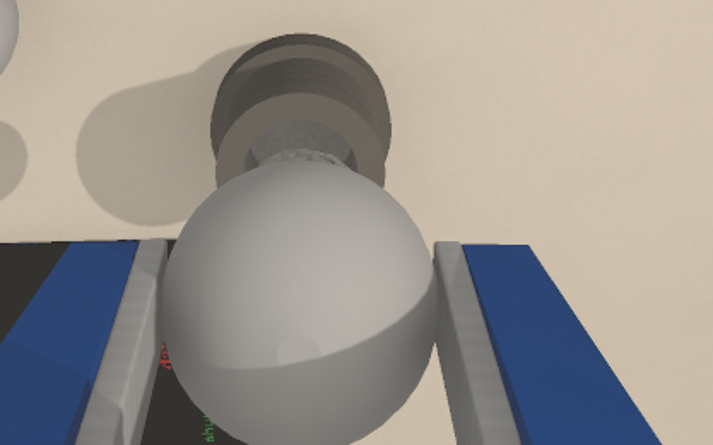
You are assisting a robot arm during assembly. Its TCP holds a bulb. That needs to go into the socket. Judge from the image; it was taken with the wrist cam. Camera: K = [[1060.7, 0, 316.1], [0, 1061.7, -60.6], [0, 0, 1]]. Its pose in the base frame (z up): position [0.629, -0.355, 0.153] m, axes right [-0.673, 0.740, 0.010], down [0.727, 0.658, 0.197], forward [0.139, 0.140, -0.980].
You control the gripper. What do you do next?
Tilt the bulb's rear end 10.3° away from the camera, pivoting on its leading end. Move the bulb 0.0059 m away from the camera. Then guide it straight in.
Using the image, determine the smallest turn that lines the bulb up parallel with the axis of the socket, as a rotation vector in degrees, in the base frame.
[-7, 8, 0]
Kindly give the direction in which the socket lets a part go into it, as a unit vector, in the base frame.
[0.00, 0.00, -1.00]
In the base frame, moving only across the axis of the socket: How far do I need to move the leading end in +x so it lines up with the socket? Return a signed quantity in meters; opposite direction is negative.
0.0046
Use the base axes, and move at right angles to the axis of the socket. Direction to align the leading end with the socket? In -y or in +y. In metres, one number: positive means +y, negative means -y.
0.0038
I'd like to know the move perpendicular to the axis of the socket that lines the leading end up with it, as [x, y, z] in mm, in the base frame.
[4.6, 3.8, 0.0]
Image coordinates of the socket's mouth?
(300, 173)
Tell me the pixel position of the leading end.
(302, 207)
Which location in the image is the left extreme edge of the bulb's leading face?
(241, 207)
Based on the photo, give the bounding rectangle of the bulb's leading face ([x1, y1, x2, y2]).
[241, 147, 362, 267]
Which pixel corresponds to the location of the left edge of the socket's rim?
(242, 173)
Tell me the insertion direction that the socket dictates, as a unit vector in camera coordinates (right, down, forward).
[-0.01, -0.20, 0.98]
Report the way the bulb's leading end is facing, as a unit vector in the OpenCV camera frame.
[-0.01, -0.02, 1.00]
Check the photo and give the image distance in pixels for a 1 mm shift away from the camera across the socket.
7.0
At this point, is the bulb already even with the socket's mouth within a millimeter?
No
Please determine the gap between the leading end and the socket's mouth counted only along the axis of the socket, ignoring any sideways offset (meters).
0.0225 m
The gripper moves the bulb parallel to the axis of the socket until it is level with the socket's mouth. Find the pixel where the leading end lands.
(302, 131)
